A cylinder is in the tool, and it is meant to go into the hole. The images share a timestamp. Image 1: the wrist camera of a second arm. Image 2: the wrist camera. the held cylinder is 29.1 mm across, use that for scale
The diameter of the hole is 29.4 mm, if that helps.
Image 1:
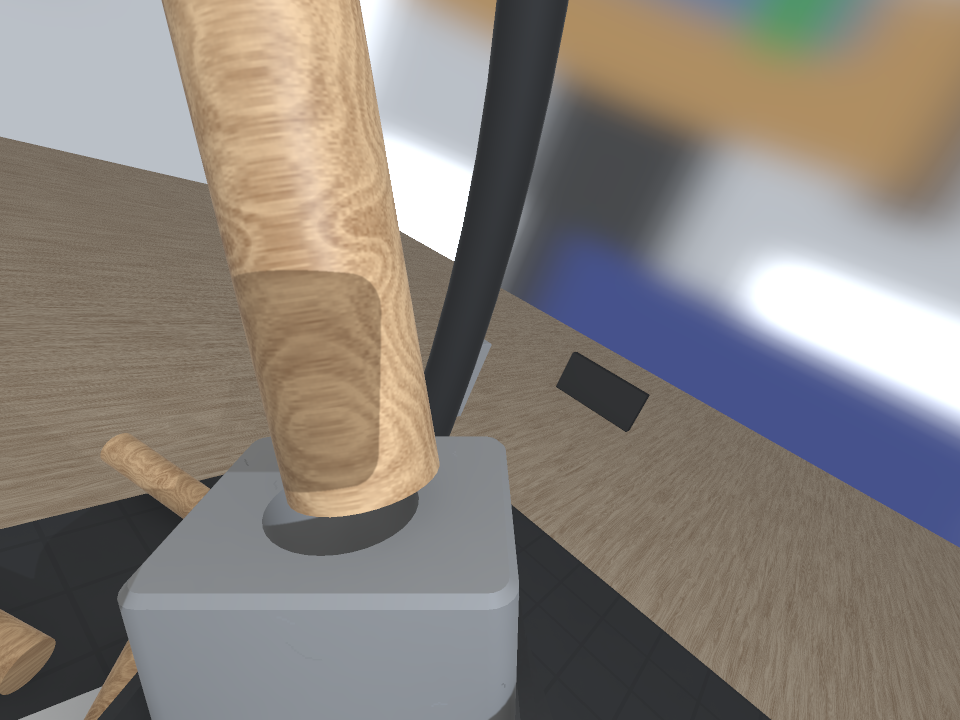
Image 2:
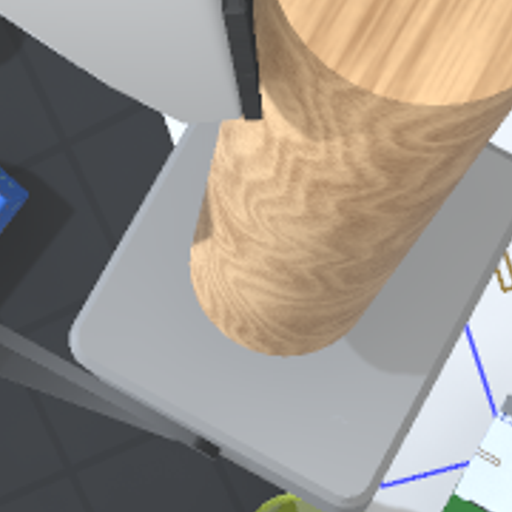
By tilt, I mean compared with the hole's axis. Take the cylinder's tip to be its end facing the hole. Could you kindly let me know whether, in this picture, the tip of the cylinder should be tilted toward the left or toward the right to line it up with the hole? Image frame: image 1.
The tip should be tilted toward the left.

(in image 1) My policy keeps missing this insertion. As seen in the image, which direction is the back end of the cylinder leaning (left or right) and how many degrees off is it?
Left, 6 degrees

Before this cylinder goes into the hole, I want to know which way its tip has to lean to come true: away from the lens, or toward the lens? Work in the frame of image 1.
Away from the lens

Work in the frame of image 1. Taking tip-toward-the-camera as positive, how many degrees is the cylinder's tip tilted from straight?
7 degrees

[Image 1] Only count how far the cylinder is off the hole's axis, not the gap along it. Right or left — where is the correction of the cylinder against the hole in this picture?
Left
